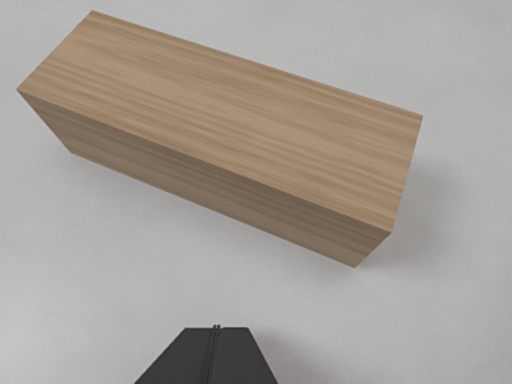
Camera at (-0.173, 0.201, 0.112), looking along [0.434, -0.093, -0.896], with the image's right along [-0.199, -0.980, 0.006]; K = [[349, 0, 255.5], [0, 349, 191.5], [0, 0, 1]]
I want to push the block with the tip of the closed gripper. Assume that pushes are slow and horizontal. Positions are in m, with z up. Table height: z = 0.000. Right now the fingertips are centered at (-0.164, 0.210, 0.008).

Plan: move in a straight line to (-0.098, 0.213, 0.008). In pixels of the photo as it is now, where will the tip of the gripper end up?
(180, 142)

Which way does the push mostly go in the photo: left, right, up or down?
up

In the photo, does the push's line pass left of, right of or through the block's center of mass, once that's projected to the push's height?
Left of it

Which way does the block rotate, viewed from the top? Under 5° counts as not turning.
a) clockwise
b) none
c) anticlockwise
a
